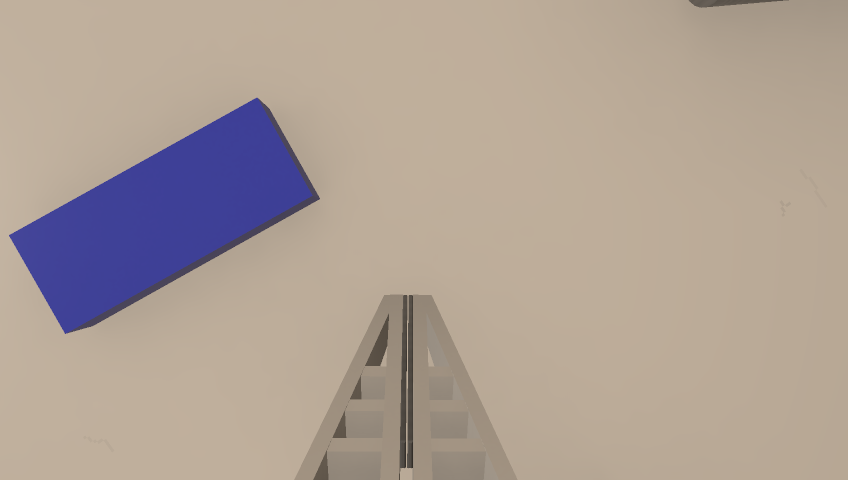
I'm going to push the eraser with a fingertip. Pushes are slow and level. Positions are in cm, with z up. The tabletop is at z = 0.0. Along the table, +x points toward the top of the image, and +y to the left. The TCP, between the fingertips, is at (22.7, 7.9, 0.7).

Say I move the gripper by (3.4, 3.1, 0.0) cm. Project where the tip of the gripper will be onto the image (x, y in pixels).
(249, 129)

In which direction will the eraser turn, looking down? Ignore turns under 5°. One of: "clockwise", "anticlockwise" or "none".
anticlockwise
